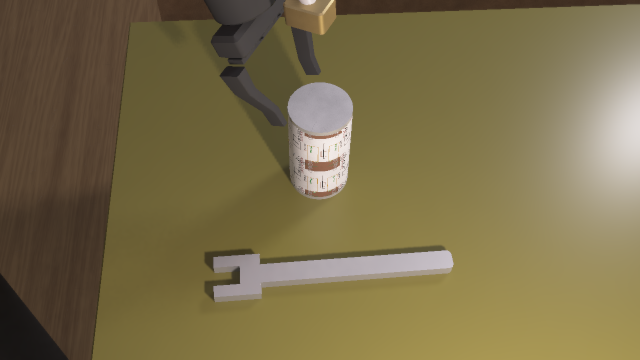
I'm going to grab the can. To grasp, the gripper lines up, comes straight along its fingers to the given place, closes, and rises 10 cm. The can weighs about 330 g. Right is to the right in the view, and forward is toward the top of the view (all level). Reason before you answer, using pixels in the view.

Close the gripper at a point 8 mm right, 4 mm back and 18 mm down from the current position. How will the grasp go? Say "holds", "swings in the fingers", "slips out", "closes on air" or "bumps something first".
Open fingertips: [288, 136] and [319, 89]
Their height above the table: 104 mm
Way in: clear.
The fingers overlap it by 23 mm from their tips.
Width at the pads: 61 mm
Once gripped, the pads press on it about 20° from head-on.
Weight: about 330 g
Center of mass: [319, 143]
The pads can hold that.
Answer: holds
